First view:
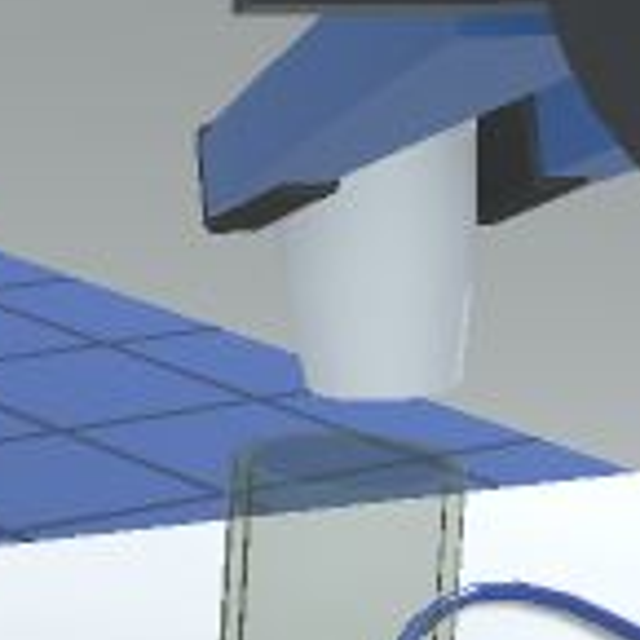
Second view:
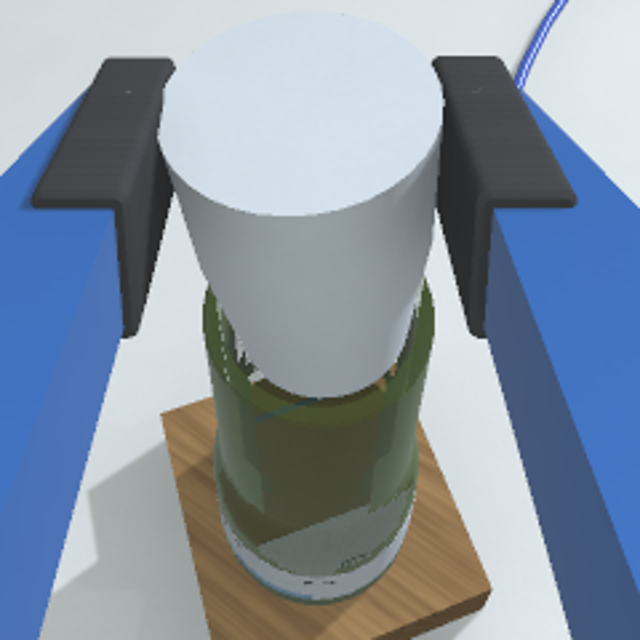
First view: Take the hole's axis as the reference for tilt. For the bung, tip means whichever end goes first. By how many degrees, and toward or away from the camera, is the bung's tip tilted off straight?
2 degrees, toward the camera.

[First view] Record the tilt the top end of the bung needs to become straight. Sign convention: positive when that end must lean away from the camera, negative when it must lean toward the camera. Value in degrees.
-2°

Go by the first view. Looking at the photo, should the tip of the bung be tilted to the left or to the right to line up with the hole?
To the left.

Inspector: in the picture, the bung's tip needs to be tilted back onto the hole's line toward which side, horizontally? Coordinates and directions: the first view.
Left

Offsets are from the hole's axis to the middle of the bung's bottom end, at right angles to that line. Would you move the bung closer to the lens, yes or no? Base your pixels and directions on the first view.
No

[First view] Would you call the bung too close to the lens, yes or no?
Yes

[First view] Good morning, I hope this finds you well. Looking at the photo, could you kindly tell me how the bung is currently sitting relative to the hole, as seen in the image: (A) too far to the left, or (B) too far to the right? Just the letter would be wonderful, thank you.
B

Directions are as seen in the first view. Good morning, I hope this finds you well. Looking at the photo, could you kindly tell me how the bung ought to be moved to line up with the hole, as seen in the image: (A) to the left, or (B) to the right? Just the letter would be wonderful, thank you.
A

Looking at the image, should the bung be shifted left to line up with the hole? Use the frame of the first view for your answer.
Yes
